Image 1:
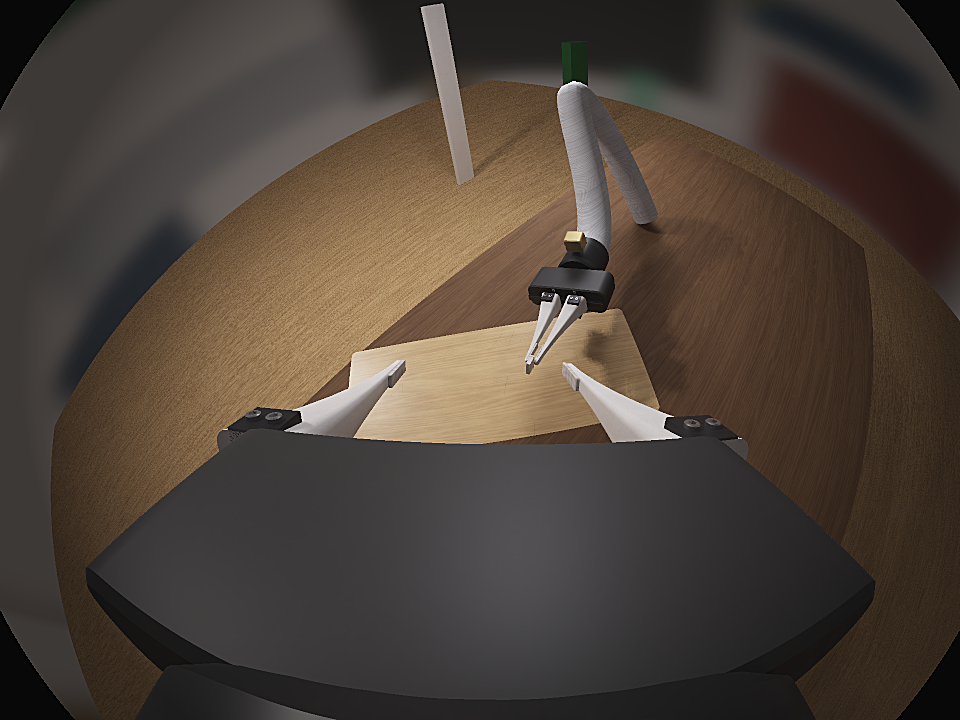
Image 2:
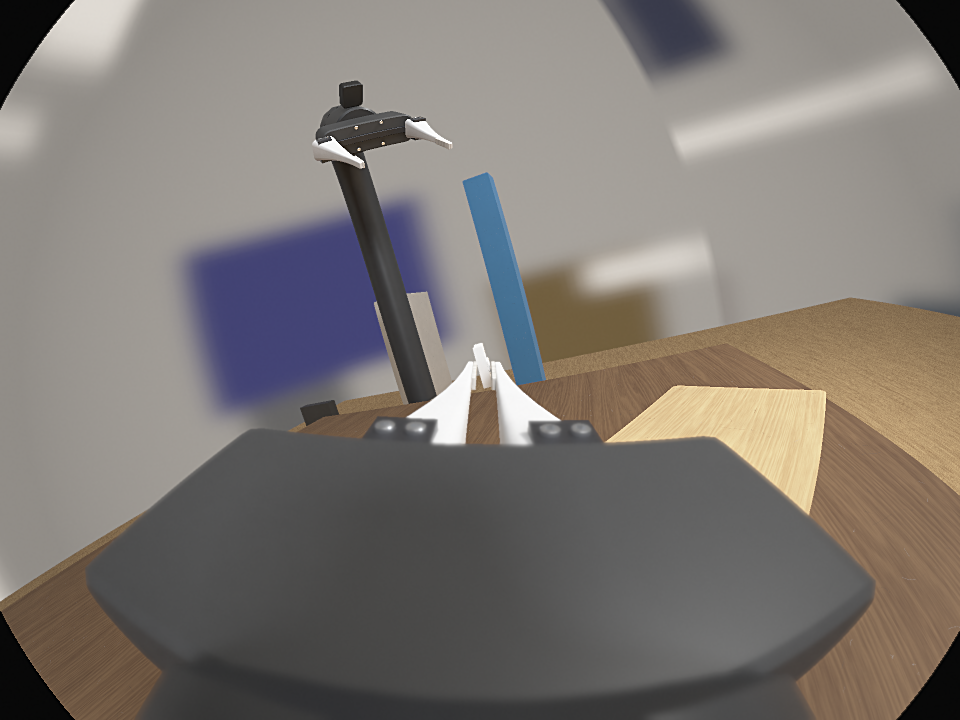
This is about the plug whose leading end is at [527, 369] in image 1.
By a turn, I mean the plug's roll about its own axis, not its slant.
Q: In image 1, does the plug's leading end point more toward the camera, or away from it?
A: toward
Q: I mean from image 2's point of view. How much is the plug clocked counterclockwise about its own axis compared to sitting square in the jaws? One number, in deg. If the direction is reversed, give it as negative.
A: 16
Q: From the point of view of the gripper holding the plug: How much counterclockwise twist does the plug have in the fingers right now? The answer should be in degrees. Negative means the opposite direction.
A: 16
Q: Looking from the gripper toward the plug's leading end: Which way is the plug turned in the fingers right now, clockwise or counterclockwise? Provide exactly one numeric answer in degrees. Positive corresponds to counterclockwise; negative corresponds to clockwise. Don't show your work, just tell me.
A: 16
